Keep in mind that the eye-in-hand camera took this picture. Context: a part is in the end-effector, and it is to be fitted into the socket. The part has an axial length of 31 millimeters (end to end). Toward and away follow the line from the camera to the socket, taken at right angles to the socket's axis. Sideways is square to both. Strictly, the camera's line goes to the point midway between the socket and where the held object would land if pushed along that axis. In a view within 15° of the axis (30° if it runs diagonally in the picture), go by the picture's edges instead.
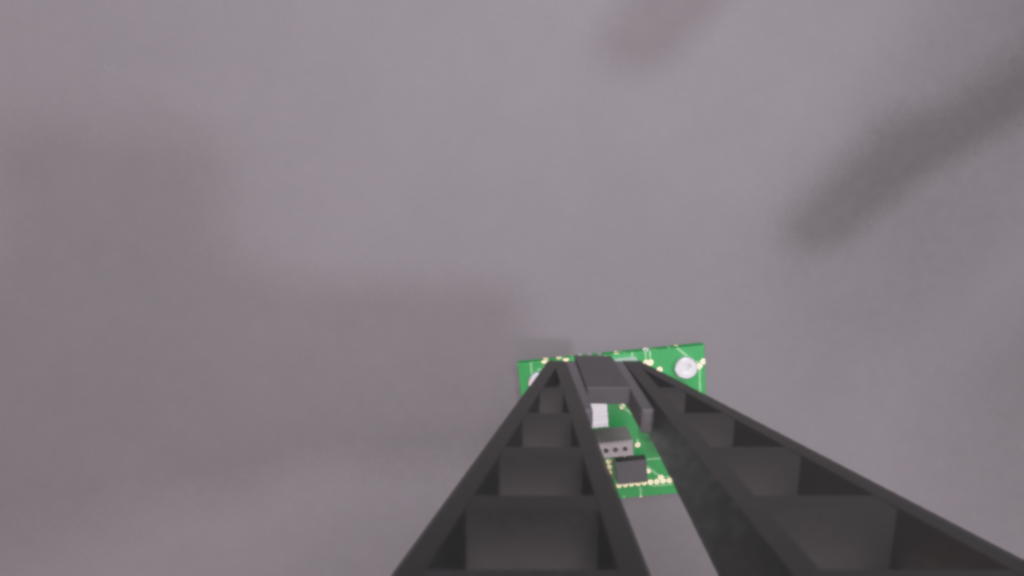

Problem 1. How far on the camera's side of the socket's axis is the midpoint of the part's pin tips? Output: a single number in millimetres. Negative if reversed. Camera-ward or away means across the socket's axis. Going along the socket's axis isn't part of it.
28.4

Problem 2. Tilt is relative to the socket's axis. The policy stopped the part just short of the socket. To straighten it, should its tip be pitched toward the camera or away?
Its tip should be pitched toward the camera.

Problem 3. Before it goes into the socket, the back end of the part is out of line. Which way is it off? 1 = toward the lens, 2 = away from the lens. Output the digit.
1

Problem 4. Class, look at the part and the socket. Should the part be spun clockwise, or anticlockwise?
anticlockwise

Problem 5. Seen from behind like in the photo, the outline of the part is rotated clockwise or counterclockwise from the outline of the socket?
clockwise
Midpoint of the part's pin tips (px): [588, 353]
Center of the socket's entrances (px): [615, 450]
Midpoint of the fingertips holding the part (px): [593, 369]
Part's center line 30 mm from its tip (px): [607, 394]
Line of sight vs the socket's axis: 30 degrees
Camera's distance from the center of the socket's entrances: 15.9 cm
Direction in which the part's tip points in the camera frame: [0.01, -0.15, 0.99]
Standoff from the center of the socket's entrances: 1.8 mm
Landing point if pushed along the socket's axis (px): [587, 351]
